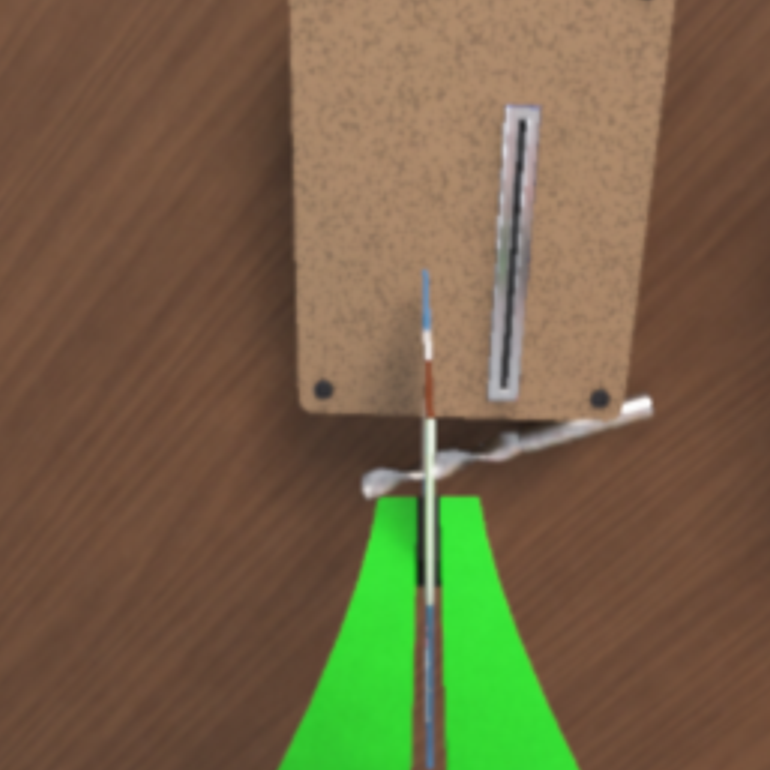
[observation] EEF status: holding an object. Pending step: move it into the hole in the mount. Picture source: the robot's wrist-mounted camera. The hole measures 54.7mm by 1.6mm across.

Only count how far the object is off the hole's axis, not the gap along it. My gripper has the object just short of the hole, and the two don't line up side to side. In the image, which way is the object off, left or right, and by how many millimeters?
Left, 18.0 mm
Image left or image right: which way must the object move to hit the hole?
Image right
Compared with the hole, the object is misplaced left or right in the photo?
Left
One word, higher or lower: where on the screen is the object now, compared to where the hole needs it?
lower
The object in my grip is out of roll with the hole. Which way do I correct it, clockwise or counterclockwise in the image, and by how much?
Clockwise, by 2°.
